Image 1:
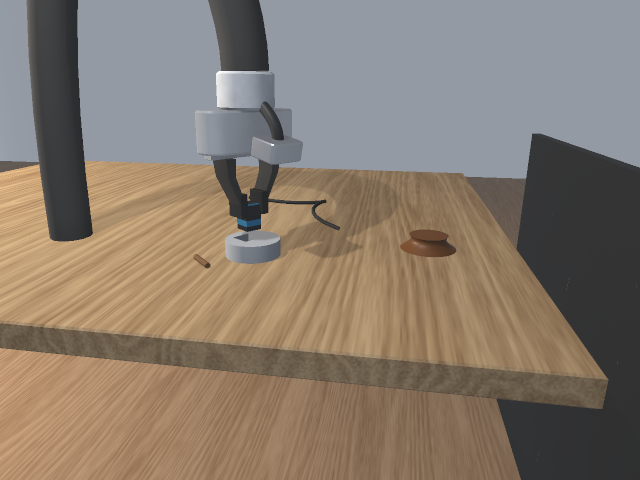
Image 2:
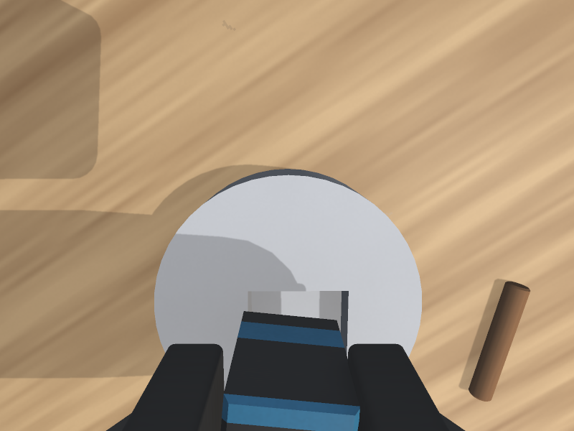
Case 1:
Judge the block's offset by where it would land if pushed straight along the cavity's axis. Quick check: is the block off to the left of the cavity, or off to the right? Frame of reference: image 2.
It's off to the left.

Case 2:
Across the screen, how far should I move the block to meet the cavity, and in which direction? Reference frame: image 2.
3.4 mm to the right

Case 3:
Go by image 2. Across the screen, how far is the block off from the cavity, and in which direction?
3.4 mm to the left

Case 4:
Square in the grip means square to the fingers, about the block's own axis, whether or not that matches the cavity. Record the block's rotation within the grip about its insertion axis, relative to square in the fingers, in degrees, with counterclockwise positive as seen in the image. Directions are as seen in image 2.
-5.9°

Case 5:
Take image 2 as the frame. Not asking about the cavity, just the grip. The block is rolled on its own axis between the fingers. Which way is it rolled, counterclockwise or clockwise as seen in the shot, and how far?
Clockwise, 5.9°

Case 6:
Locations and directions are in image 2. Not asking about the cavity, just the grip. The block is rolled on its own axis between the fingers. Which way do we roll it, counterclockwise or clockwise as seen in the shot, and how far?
Counterclockwise, 5.9°

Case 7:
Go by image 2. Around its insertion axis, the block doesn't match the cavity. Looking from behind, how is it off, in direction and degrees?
Clockwise by 5.9°

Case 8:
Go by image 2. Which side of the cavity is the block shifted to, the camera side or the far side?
The camera side, 0.9 mm.
